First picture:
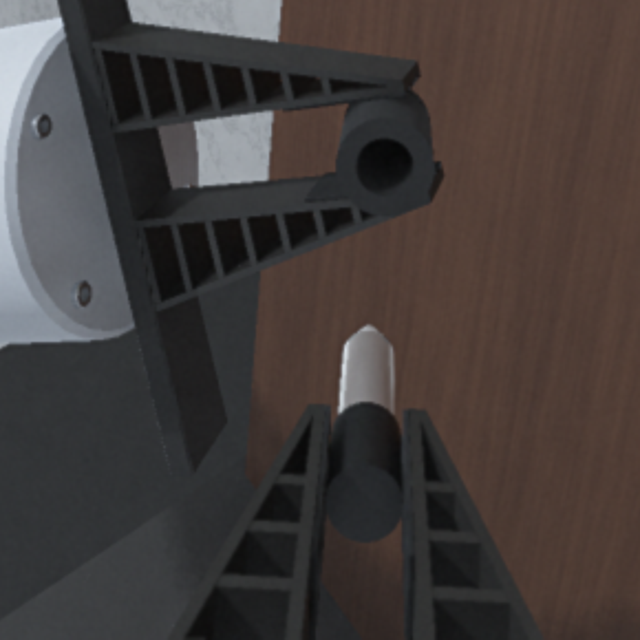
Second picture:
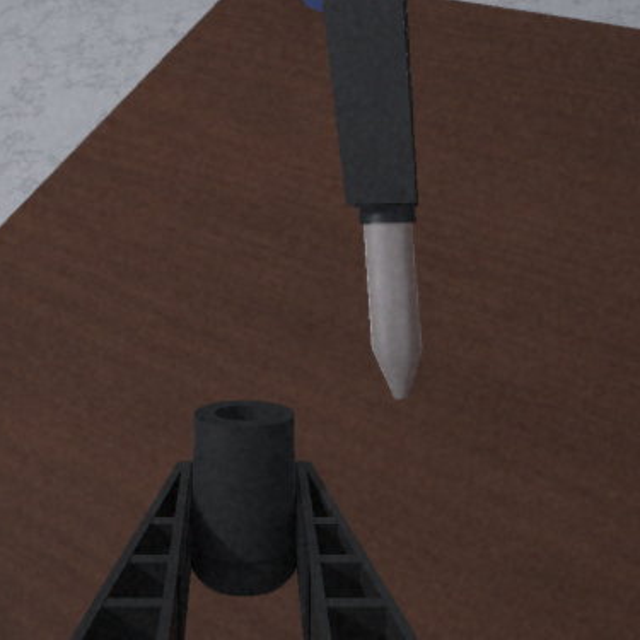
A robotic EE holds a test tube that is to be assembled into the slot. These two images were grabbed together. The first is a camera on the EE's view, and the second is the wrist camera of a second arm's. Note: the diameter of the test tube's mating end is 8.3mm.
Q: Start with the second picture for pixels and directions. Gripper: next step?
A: Move the test tube 26.5 mm left and 6.2 mm farther from the camera. Then guide it straight in.
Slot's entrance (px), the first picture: (384, 167)
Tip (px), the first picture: (369, 331)
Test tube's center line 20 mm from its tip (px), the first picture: (367, 402)
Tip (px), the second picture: (400, 398)
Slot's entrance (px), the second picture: (244, 412)
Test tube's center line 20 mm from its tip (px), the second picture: (390, 269)
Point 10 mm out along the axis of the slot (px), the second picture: (244, 350)
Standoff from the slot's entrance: 4.2 mm
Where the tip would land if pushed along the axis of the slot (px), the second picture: (402, 426)
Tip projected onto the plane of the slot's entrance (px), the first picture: (370, 317)
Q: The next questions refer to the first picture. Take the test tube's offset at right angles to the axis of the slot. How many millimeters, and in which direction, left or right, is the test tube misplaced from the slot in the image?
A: 1.0 mm, left
